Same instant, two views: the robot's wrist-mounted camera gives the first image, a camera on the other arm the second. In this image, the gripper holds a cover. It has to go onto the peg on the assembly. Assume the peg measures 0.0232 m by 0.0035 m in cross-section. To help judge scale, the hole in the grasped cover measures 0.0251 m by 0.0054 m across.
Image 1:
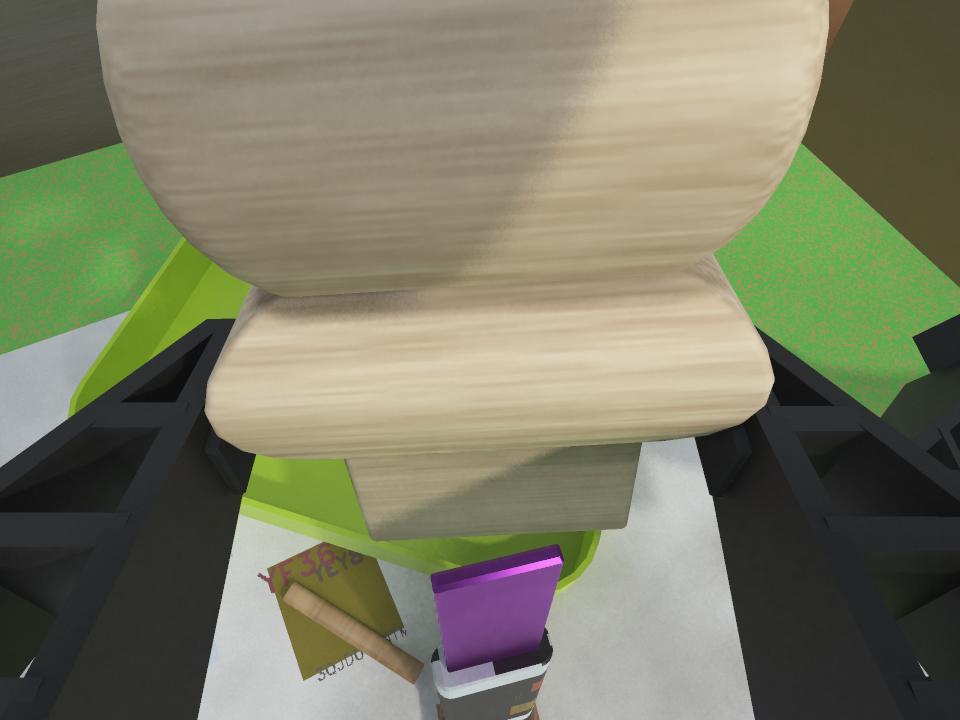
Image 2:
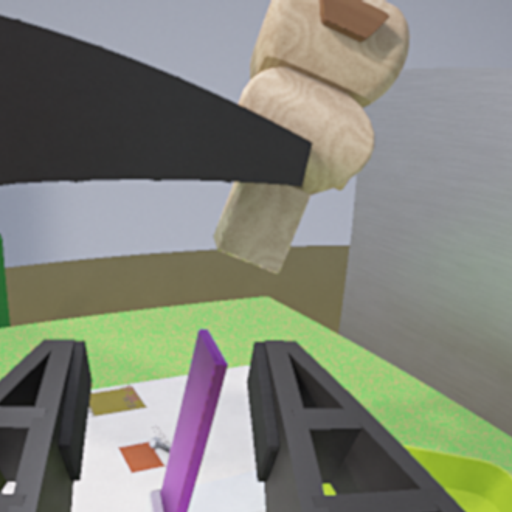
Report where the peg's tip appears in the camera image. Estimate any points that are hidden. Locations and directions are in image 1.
x=497, y=566

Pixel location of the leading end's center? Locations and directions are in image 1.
x=495, y=490

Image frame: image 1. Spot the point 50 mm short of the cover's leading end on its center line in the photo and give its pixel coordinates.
x=471, y=144

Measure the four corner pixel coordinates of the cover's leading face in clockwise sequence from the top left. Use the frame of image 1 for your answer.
x=380, y=455, x=608, y=443, x=628, y=529, x=369, y=543

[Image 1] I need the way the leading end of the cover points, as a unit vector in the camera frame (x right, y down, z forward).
[0.06, 0.74, 0.67]

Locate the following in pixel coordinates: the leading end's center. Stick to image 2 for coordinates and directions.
x=241, y=253

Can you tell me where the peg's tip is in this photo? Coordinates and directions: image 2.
x=212, y=343

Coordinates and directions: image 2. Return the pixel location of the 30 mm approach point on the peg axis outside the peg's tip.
x=239, y=230

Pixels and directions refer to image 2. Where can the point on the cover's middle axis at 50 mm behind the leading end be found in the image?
x=313, y=72

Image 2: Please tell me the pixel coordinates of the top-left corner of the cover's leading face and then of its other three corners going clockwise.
x=212, y=236, x=260, y=256, x=279, y=274, x=216, y=249

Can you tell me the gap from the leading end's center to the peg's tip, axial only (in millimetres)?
24.6 mm

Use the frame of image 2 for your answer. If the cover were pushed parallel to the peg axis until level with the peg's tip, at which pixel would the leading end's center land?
x=219, y=343

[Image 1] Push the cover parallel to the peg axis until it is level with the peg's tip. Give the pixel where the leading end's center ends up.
x=493, y=556

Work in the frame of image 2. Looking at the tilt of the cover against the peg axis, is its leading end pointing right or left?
left

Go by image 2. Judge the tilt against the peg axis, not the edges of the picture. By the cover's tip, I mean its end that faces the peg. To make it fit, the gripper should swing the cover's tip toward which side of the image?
Right

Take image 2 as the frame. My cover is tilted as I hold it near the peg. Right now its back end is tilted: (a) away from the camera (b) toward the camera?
a

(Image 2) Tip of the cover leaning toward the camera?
Yes

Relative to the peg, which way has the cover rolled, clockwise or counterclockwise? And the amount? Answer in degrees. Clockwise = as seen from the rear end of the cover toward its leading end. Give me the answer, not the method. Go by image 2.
clockwise, 12°

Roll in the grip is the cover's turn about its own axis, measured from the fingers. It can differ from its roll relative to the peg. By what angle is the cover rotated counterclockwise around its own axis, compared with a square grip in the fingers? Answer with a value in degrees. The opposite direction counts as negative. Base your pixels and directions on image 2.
+1

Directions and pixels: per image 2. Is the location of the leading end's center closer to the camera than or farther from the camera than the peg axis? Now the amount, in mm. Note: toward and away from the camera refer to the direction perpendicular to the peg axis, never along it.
farther, 0.9 mm
